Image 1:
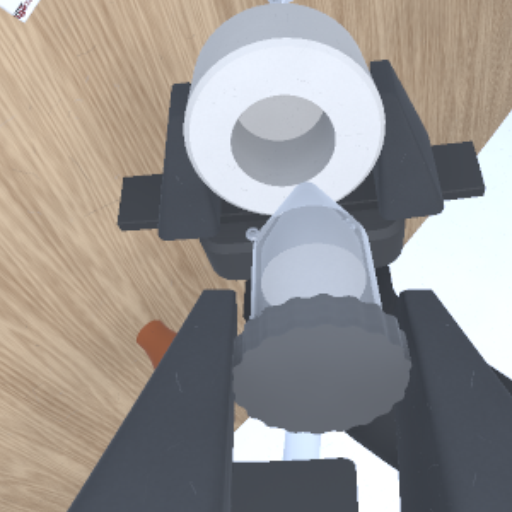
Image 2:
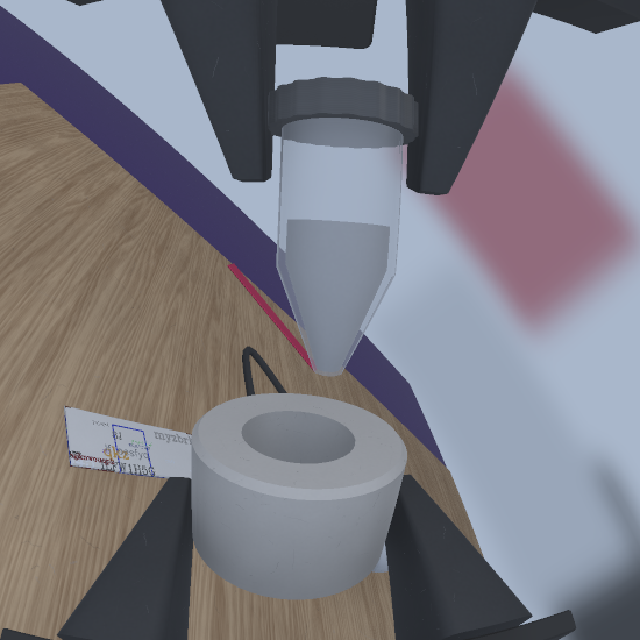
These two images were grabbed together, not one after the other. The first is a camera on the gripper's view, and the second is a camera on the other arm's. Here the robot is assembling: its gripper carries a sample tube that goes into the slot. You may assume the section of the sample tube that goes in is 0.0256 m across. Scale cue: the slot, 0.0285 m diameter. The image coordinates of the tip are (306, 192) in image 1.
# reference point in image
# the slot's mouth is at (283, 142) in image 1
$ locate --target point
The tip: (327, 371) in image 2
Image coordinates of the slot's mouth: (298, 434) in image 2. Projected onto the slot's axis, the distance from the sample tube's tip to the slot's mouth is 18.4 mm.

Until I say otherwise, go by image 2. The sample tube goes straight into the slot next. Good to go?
Not yet. Move the sample tube 5 mm left and 4 mm away from the camera. Then push it straight in.
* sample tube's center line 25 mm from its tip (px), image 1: (311, 258)
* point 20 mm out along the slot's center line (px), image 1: (287, 183)
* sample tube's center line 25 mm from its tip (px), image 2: (336, 259)
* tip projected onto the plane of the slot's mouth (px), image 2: (318, 443)
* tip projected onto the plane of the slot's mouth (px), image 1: (301, 154)
